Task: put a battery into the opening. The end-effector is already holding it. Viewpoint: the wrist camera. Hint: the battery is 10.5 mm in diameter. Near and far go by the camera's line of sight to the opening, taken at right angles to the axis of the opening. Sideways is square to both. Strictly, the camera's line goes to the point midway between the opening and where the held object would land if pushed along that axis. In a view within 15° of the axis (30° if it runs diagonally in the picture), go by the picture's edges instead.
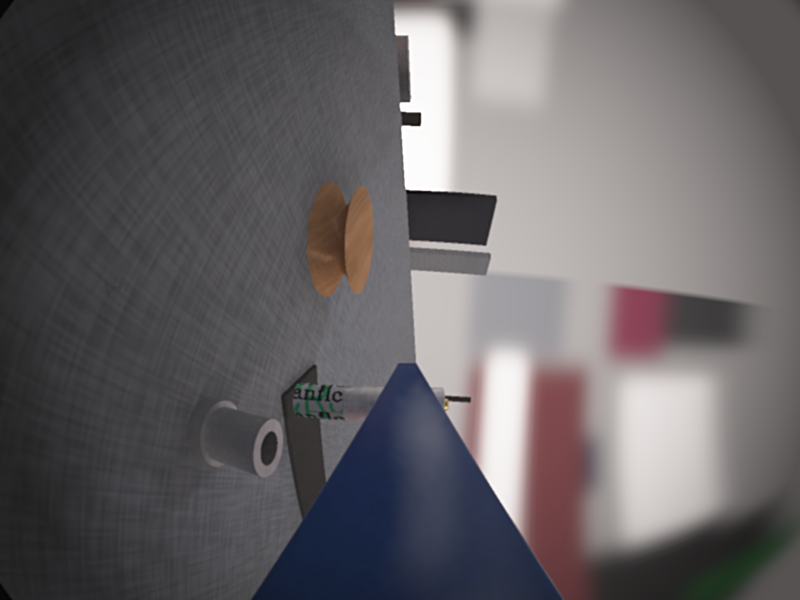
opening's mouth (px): (269, 448)
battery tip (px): (298, 399)
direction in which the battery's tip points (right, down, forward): [-1.00, 0.00, 0.02]
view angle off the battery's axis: 69°
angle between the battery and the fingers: 89°
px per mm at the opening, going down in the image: 3.1
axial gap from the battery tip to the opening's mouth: 7 mm
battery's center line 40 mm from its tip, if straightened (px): (429, 417)
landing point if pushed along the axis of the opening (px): (279, 396)
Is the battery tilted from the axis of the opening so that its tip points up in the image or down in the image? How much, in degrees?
down, 5°
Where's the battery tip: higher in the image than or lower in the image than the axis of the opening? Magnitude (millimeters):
higher, 17 mm
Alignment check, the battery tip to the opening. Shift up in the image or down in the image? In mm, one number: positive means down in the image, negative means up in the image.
17
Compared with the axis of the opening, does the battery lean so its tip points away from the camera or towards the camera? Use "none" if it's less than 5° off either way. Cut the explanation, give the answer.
none
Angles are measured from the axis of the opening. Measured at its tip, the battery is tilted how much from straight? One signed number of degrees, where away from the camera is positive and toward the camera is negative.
-2°
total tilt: 6°
